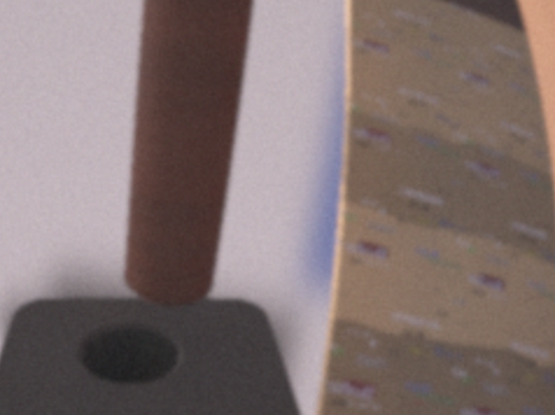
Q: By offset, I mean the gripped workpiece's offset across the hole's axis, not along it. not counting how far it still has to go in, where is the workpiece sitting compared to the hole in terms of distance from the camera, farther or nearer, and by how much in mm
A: farther, 3.1 mm
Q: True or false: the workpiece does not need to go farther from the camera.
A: True
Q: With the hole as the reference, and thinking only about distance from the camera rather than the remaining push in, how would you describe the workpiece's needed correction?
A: Closer to the camera
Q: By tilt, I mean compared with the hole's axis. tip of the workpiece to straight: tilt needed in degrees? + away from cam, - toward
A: -2°
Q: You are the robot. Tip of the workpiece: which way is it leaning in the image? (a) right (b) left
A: b
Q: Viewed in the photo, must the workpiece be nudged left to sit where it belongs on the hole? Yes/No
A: Yes
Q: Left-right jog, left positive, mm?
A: 5.3 mm
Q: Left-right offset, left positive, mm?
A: -5.3 mm
